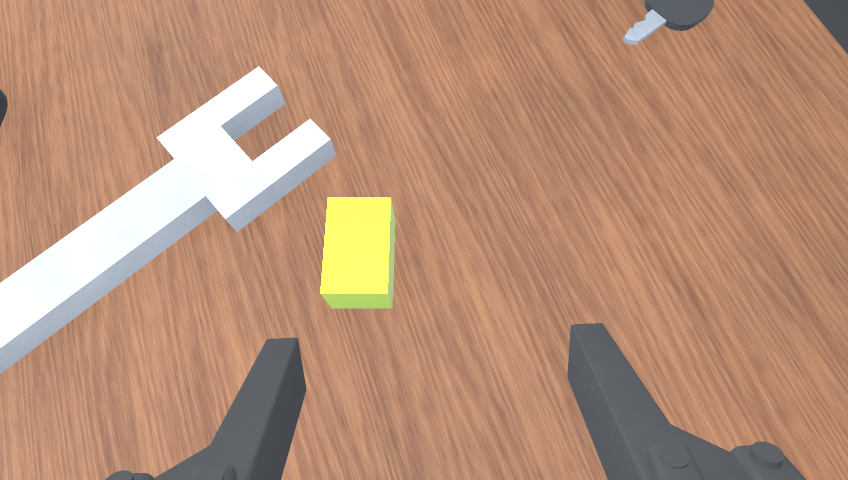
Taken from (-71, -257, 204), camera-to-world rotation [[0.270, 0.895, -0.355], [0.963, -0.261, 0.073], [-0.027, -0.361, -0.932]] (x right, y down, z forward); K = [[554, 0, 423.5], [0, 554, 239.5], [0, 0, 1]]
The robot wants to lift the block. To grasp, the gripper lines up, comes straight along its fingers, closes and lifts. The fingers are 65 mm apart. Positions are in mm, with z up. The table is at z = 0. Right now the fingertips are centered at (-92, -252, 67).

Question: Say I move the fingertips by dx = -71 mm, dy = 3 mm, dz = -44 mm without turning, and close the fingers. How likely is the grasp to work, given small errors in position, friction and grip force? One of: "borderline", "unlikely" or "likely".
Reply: borderline

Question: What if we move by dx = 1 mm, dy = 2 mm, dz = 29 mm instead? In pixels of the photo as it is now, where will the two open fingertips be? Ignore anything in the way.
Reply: (276, 344) and (609, 328)

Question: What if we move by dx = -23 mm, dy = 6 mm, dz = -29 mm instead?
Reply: (330, 300) and (540, 290)
